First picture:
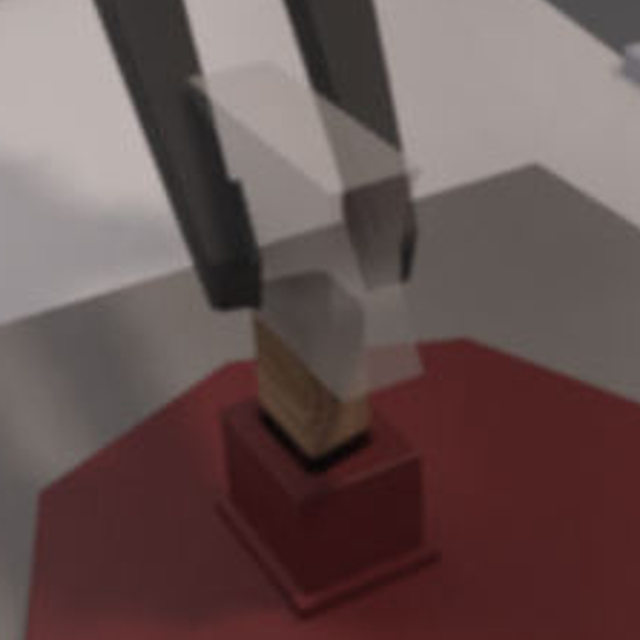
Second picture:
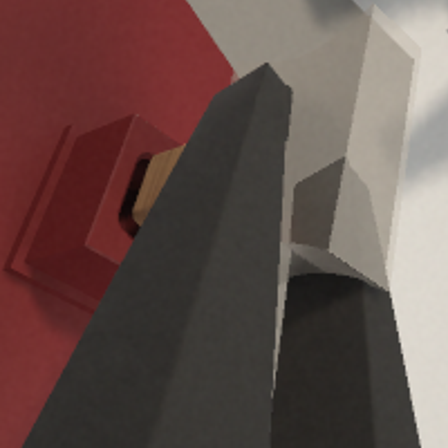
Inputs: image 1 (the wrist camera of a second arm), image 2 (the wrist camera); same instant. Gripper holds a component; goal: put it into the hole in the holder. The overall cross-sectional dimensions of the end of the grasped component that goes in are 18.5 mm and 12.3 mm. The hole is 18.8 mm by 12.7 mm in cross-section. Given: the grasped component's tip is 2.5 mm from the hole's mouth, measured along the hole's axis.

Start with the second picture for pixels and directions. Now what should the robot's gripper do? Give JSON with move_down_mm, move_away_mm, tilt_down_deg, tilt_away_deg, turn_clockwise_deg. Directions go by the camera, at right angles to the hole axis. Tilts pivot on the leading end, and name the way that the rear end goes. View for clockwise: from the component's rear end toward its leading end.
{"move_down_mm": 0.1, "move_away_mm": -0.1, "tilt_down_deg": 0, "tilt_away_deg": 0, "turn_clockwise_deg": 0}

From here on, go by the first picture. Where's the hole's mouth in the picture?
(318,429)

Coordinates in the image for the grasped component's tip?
(317,417)

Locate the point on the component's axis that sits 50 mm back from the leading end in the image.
(297,130)

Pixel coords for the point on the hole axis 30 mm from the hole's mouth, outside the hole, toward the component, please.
(306,269)

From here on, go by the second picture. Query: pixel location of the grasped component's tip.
(165,199)

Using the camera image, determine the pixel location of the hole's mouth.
(156,202)

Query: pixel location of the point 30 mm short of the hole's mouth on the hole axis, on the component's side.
(268,169)

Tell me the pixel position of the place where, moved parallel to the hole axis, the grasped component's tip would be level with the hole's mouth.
(156,202)

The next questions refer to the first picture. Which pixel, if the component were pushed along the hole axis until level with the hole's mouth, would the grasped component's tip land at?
(318,429)
